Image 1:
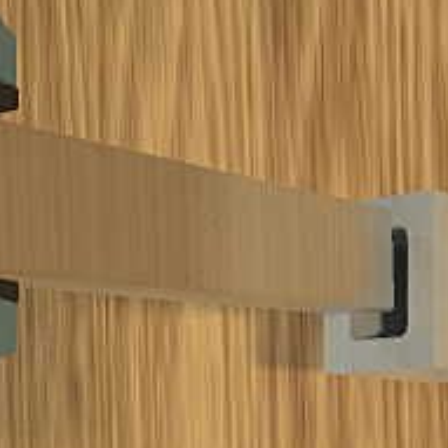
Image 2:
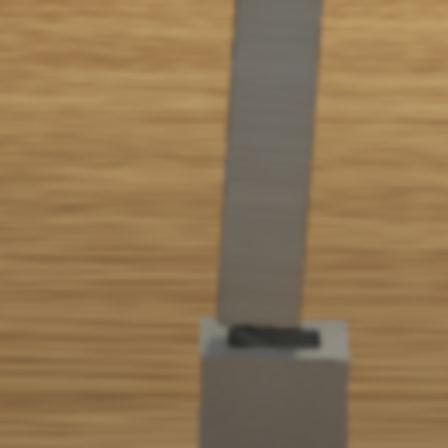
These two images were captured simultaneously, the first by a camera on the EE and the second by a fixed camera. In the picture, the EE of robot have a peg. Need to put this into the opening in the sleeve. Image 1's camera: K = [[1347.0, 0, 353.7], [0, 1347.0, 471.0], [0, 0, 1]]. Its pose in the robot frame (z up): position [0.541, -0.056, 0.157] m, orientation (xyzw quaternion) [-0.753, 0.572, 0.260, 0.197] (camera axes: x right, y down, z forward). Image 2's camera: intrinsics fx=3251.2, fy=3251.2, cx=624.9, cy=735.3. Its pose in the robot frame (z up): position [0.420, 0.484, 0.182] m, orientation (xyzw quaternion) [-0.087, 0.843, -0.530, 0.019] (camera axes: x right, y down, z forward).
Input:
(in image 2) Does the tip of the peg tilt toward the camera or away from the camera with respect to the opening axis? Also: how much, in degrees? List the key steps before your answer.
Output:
If it were straight, the peg would be seen about 71° from end-on
It's seen about 78° from end-on
Its rear end leans 78 - 71 = 7° away from the camera, so its tip points toward the camera
=> 7° toward
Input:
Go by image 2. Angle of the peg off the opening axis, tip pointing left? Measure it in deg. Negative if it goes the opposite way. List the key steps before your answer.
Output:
Tip at (257, 323)
30 mm back along its center line: (271, 116)
If it were straight, that would be at (259, 120)
The difference has a component of 11.5 px right
At about 7.11 px/mm, that's 11.5 / 7.11 = 1.6 mm
Its rear end leans asin(1.6 / 30) = 3° that way, so its tip points left
=> 3
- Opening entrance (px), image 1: (377, 284)
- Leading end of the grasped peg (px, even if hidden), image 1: (366, 262)
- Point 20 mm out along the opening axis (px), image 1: (269, 264)
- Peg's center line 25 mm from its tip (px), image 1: (248, 244)
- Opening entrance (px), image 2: (274, 338)
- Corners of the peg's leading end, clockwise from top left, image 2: (218, 315), (295, 321), (296, 331), (218, 325)
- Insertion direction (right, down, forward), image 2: [-0.06, 0.90, 0.44]
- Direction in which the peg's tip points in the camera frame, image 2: [-0.10, 0.94, 0.31]
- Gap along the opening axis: 2.1 mm
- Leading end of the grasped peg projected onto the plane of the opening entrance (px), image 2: (257, 337)
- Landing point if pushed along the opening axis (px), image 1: (377, 264)
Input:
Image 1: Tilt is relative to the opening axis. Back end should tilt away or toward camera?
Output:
away
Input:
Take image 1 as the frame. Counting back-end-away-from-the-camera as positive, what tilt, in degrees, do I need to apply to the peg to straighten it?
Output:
8 degrees
